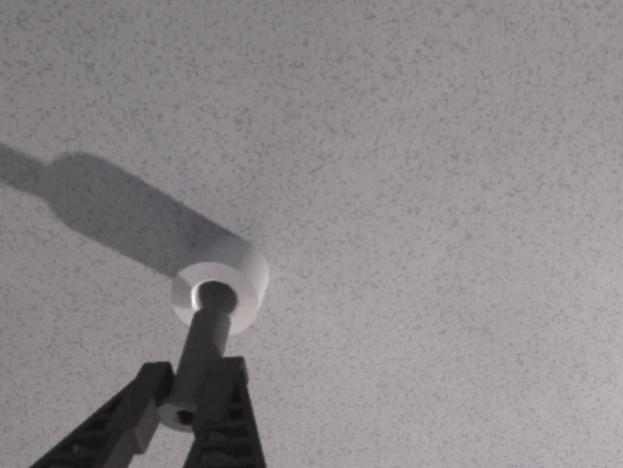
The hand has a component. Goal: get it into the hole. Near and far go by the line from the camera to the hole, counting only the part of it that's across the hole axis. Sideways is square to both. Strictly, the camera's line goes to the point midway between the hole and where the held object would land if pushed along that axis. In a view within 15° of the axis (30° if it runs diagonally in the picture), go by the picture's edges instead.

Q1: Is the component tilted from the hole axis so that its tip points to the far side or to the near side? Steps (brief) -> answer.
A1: Tip at x=212, y=320
30 mm back along its center line: x=186, y=415
If it were straight, that would be at x=180, y=387
The difference has a component of 28.6 px to the far side
At about 3.45 px/mm, that's 28.6 / 3.45 = 8.3 mm
Its tail end leans asin(8.3 / 30) = 16° that way, so its tip points to the near side
Final answer: Near side
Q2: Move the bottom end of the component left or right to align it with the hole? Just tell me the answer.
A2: Left
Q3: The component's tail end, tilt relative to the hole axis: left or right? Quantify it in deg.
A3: 7° right
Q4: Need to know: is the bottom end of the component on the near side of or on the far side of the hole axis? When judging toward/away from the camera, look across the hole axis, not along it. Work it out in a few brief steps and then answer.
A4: Tip at x=212, y=320, hole at x=215, y=300
Gap along the axis ≈ 5.7 mm
Pushed straight in, it lands at x=217, y=309
Its miss has a component of 7.9 px to the far side
Scale that way ≈ 3.11 px/mm
Offset = 7.9 / 3.11 = 2.5 mm
Final answer: Far side
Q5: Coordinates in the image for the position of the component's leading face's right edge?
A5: x=230, y=325
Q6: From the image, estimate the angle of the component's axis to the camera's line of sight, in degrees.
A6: 50
